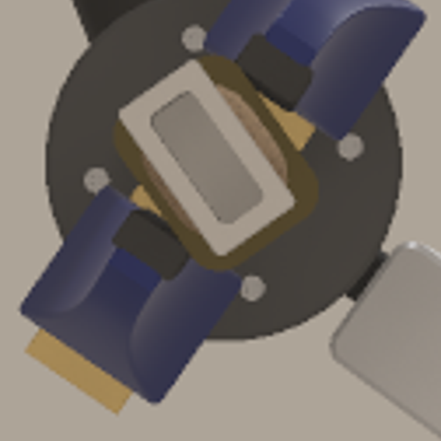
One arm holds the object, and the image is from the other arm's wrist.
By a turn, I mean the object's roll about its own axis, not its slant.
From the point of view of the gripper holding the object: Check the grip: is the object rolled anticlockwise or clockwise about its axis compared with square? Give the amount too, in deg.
anticlockwise, 19.9 degrees
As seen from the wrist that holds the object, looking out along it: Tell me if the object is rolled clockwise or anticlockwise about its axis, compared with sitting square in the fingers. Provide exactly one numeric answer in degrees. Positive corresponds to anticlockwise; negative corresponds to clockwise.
19.9
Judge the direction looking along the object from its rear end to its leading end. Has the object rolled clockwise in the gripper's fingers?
no
